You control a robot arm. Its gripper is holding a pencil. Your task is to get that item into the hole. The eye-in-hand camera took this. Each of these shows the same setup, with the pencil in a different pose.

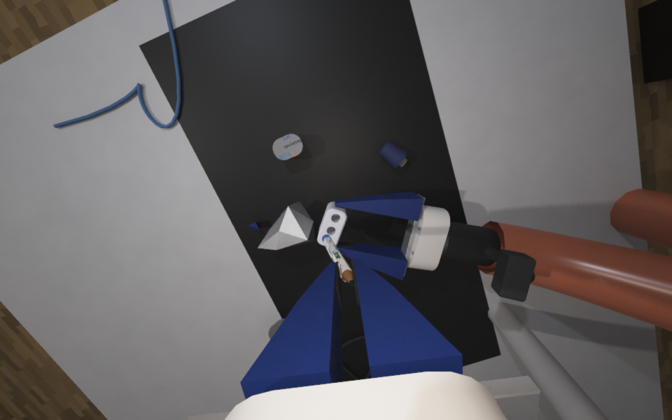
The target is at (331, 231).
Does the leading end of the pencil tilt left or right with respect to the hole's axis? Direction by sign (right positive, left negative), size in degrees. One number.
-9.3
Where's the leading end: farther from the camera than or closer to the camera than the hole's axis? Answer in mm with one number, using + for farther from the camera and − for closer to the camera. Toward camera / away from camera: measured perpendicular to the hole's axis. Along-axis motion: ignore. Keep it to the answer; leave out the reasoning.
1.5
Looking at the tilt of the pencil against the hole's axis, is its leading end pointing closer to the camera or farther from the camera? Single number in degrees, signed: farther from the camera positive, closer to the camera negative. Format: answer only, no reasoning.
8.6
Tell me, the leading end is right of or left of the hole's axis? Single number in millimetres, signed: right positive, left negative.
-5.7
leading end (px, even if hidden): (326, 238)
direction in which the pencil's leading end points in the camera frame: [-0.17, -0.12, 0.98]
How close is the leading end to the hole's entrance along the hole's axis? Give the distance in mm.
Can't tell exactly from this far: about 1 to 33 mm. A closer look would settle it.

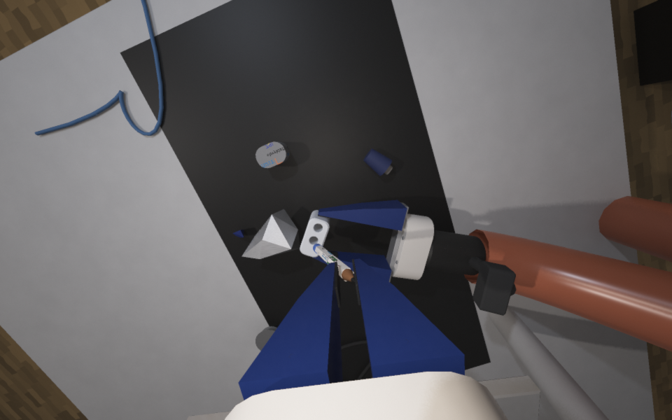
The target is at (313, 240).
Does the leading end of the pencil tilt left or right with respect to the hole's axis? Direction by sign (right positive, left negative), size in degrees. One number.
-12.4
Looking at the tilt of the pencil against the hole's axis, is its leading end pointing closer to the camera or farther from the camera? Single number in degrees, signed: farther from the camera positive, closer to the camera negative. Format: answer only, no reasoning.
16.3
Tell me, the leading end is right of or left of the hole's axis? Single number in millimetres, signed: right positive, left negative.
5.5
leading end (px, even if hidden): (317, 247)
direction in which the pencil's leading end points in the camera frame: [-0.27, -0.03, 0.96]
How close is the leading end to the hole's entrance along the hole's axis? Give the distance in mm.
Can't tell exactly from this far: about 0 to 31 mm. A closer look would settle it.

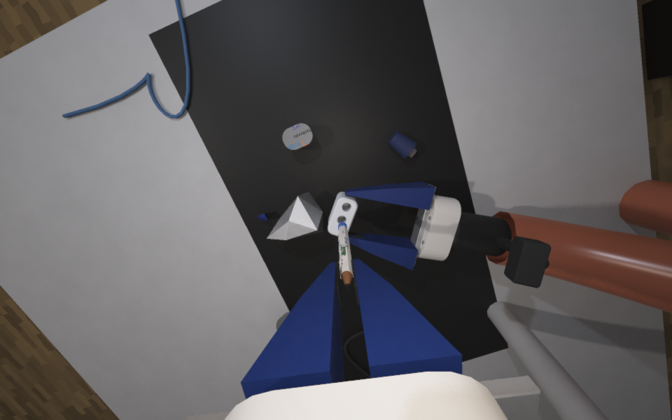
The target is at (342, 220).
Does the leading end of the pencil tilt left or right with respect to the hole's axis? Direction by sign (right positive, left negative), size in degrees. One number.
0.0
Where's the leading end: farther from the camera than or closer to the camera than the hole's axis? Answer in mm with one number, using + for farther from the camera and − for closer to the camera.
0.0
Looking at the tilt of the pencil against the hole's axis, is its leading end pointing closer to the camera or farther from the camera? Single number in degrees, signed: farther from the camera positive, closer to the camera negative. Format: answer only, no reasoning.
0.0
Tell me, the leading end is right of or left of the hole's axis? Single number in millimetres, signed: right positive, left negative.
0.0
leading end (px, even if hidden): (342, 225)
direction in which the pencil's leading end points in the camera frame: [0.00, -0.26, 0.97]
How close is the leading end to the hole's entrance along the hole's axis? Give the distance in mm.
Can't tell exactly from this far: about 1 to 33 mm. A closer look would settle it.

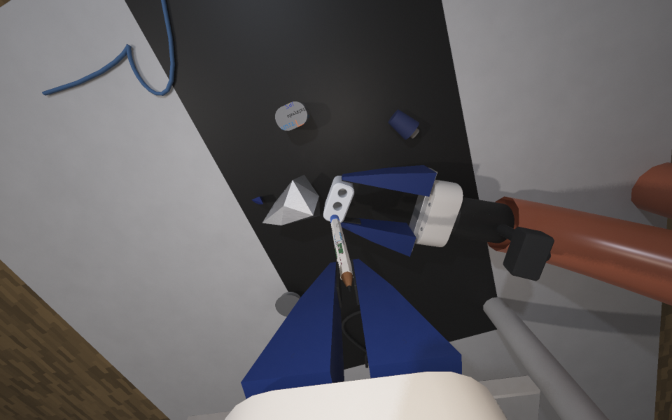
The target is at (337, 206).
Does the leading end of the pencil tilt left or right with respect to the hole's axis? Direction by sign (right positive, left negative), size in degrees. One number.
-5.7
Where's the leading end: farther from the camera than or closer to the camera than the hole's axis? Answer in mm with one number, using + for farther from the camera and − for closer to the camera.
8.1
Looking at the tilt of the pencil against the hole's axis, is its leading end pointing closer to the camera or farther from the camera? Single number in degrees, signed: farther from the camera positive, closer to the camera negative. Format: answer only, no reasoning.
1.2
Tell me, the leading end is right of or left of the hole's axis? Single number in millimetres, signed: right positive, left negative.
-3.4
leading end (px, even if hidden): (334, 218)
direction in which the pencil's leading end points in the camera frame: [-0.09, -0.34, 0.93]
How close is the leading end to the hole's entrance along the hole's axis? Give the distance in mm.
Can't tell exactly from this far: about 0 to 28 mm. A closer look would settle it.

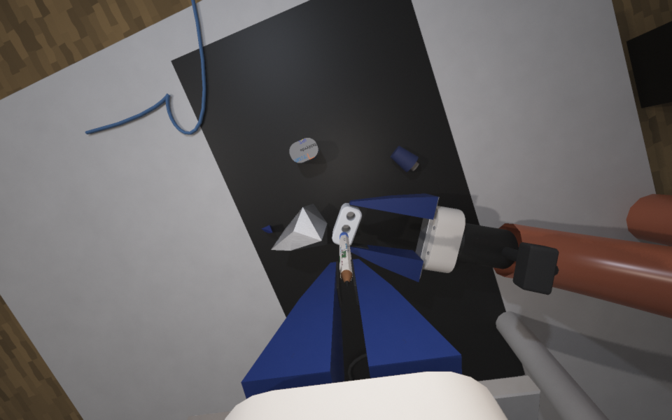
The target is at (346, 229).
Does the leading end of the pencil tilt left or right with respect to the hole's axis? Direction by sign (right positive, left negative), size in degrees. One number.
0.0
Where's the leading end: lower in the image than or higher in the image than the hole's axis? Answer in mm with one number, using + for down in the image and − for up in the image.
3.0
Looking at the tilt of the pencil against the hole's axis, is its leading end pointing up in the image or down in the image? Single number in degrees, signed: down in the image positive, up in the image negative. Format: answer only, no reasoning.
0.0
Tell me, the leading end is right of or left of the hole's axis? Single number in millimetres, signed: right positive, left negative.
-3.4
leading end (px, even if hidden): (343, 236)
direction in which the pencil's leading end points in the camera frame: [0.02, -0.15, 0.99]
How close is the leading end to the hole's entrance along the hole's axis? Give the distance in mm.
Can't tell exactly when looking along the axis: about 0 to 33 mm. A look from the side would settle it.

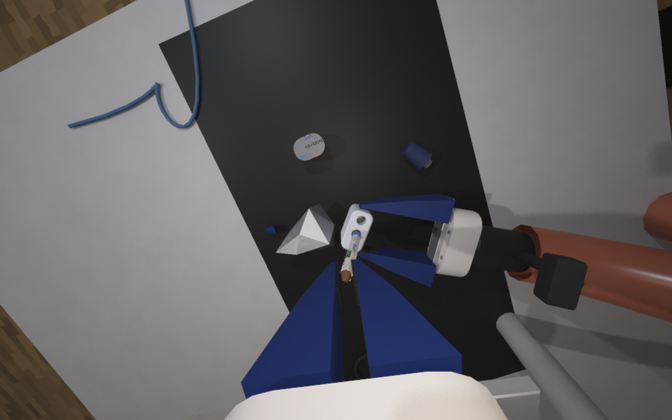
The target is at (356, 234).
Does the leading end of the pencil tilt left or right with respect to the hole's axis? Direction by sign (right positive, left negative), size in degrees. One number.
7.3
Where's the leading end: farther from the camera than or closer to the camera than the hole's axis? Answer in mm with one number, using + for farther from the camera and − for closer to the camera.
0.0
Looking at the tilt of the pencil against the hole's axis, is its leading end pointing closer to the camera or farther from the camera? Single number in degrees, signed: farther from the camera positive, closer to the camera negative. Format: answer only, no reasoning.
5.9
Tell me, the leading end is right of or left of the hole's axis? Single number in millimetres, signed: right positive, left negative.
0.0
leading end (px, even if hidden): (356, 235)
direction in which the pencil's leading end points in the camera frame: [0.15, -0.15, 0.98]
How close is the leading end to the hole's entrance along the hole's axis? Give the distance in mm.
Can't tell exactly from this far: about 0 to 15 mm. A closer look would settle it.

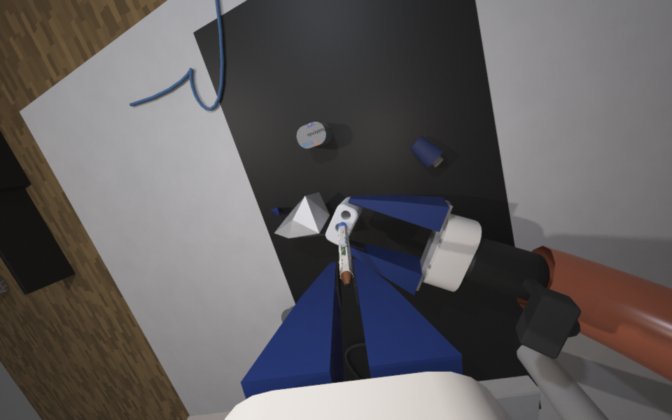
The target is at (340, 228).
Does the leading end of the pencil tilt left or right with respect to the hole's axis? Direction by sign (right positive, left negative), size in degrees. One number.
-15.3
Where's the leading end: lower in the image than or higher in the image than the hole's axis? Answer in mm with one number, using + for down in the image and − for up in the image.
-3.6
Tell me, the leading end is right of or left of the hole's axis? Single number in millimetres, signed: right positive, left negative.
3.3
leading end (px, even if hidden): (342, 225)
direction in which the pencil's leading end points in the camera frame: [0.00, -0.26, 0.97]
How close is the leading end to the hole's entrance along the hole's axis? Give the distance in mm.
Can't tell exactly from this far: about 0 to 12 mm. A closer look would settle it.

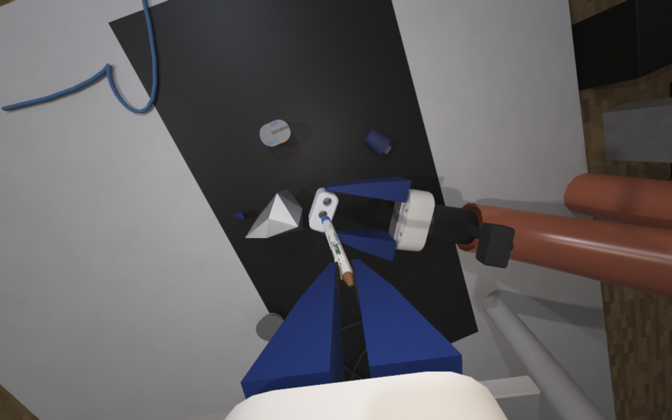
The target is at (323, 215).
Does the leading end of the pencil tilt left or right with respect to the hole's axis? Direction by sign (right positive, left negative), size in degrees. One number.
-1.8
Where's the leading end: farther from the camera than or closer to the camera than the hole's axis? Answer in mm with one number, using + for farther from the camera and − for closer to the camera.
-2.5
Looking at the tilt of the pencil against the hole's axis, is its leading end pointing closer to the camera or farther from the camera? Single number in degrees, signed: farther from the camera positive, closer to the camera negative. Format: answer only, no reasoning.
-6.1
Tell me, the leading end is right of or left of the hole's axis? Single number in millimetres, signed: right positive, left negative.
1.0
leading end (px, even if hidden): (325, 219)
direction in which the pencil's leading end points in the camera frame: [-0.18, -0.33, 0.93]
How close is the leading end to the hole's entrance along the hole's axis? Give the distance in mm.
Can't tell exactly from this far: about 7 to 40 mm. A closer look would settle it.
